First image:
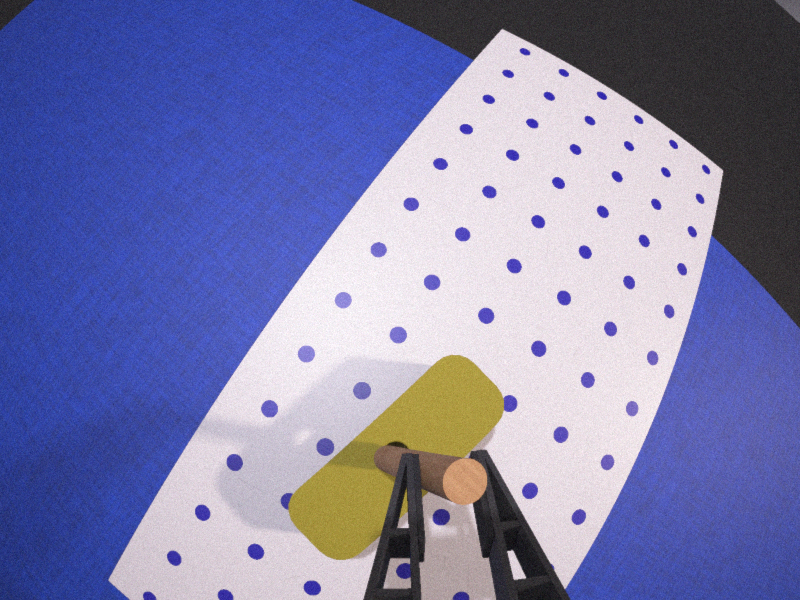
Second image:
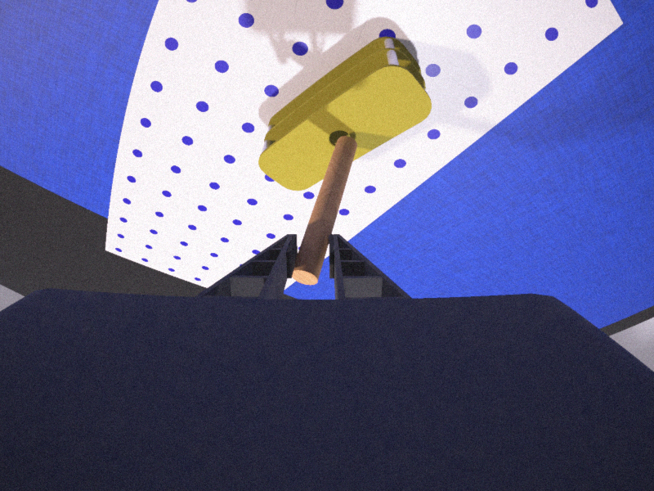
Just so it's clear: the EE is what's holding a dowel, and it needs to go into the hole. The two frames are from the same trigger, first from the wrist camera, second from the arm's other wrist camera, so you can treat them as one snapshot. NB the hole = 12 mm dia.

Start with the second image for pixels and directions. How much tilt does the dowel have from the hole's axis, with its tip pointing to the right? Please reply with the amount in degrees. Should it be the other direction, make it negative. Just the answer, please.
10.8

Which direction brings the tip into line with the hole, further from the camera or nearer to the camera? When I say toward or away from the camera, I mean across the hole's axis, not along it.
Further
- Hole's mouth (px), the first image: x=395, y=455
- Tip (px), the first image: x=387, y=458
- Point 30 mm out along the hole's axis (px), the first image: x=400, y=461
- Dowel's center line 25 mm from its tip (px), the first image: x=402, y=463
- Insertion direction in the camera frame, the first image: [-0.06, 0.28, 0.96]
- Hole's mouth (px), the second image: x=340, y=139
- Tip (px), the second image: x=347, y=144
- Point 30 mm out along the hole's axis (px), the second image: x=338, y=176
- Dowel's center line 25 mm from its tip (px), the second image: x=336, y=175
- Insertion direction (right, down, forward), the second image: [0.05, -0.82, 0.56]
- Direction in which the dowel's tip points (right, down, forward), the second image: [0.24, -0.81, 0.54]
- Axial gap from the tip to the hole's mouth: 5.1 mm
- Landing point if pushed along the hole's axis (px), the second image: x=347, y=138
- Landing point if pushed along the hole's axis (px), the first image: x=386, y=457

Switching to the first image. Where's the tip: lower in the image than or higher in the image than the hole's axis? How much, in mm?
1.0 mm lower
